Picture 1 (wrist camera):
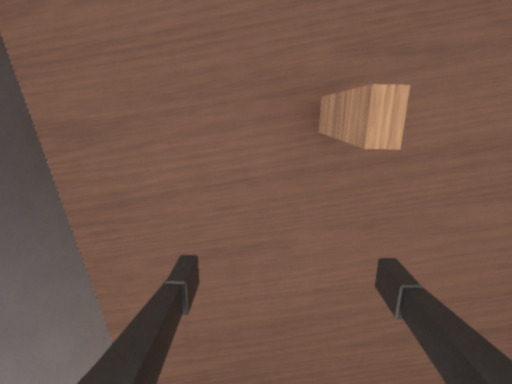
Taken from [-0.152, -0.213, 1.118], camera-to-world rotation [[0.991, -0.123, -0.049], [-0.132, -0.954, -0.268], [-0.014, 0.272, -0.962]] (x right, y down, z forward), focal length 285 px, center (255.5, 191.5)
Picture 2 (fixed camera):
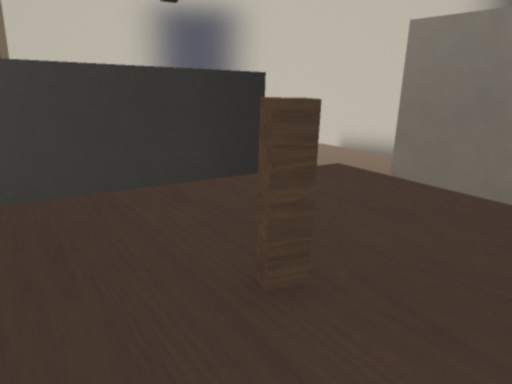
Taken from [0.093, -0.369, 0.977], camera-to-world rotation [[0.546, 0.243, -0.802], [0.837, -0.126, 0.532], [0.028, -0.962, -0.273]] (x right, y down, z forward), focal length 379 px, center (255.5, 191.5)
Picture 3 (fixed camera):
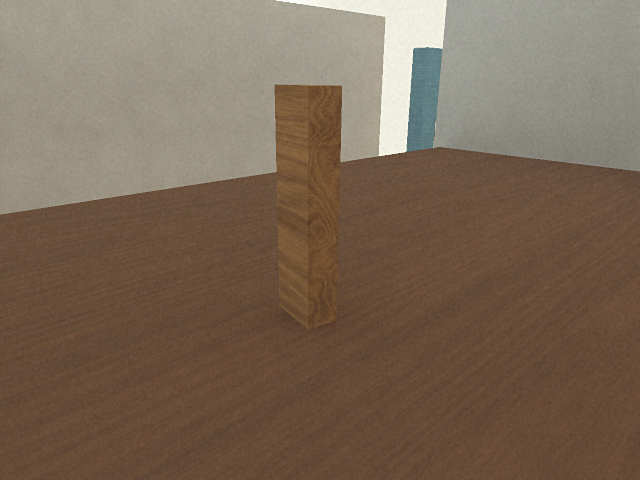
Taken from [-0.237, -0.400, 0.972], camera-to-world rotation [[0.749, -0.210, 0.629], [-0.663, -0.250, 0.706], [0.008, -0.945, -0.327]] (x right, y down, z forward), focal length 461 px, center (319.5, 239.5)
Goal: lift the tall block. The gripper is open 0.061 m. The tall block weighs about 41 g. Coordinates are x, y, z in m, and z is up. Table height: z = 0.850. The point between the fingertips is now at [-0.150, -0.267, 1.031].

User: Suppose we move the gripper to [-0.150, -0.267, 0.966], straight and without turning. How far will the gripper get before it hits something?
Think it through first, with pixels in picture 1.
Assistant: Path of the gripper's tip: [287, 271] to [276, 209]
Height above the table: 0.181 m to 0.116 m
Nothing is in the way.
Answer: All the way

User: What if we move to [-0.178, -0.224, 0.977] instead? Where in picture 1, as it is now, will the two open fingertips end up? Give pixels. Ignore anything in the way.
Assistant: [149, 139] and [273, 141]

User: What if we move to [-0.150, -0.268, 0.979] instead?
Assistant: [220, 216] and [337, 218]

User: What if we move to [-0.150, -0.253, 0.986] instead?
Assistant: [213, 195] and [338, 196]
